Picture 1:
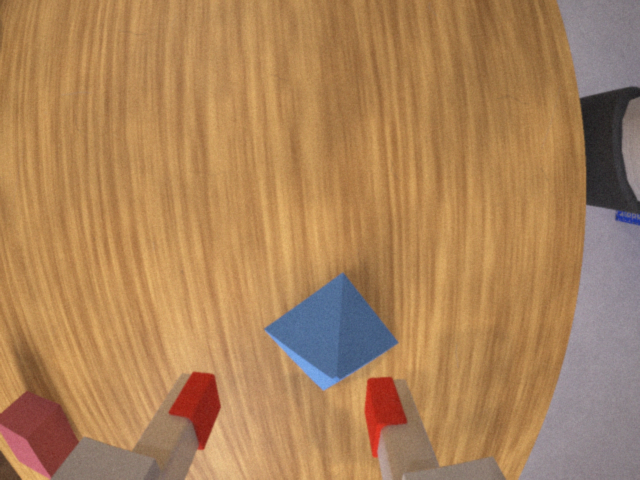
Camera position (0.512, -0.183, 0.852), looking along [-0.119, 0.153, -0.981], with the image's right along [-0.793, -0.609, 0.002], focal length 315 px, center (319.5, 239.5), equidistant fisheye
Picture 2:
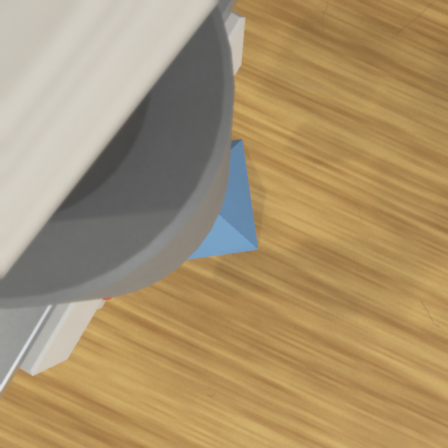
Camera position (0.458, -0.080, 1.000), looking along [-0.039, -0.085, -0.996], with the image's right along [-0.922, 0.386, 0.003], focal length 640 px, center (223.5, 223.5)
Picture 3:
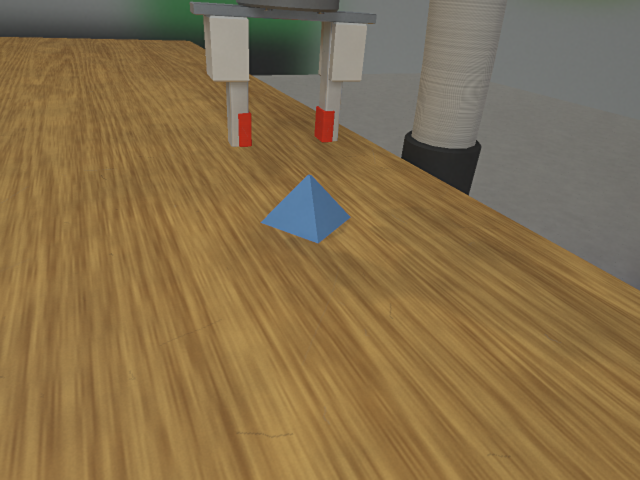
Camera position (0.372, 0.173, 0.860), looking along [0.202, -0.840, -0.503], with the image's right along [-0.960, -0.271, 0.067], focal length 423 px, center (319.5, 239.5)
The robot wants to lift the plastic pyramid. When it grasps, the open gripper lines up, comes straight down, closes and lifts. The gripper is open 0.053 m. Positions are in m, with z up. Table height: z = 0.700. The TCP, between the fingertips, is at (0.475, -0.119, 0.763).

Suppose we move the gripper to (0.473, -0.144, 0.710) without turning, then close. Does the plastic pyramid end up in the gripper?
No.

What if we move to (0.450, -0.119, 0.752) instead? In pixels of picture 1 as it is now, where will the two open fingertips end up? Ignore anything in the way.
(278, 407) and (407, 404)

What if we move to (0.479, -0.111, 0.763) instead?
(200, 395) and (343, 402)

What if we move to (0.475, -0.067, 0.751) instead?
(177, 433) and (286, 445)

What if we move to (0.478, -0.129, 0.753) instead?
(231, 355) and (374, 357)

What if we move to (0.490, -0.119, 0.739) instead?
(205, 338) and (331, 343)

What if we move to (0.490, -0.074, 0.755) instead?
(152, 413) and (264, 428)

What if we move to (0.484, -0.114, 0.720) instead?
(224, 332) and (333, 335)
